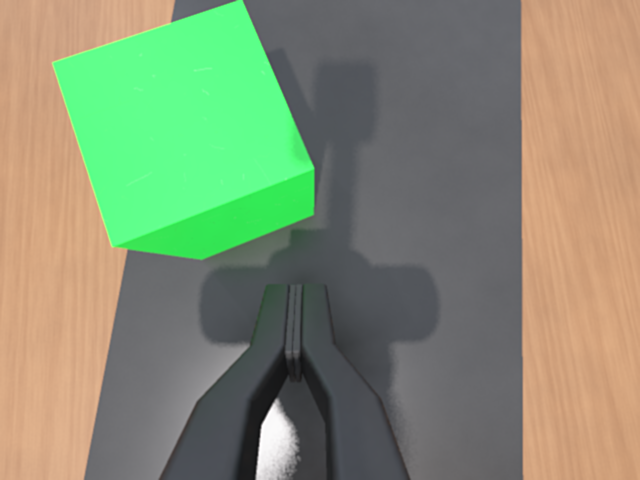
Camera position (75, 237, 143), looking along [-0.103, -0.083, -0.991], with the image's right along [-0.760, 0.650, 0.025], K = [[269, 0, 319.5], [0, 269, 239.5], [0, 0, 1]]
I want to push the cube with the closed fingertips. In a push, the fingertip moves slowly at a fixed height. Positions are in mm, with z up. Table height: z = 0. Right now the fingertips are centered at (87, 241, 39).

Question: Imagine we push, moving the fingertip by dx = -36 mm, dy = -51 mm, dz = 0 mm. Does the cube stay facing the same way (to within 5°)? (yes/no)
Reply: no
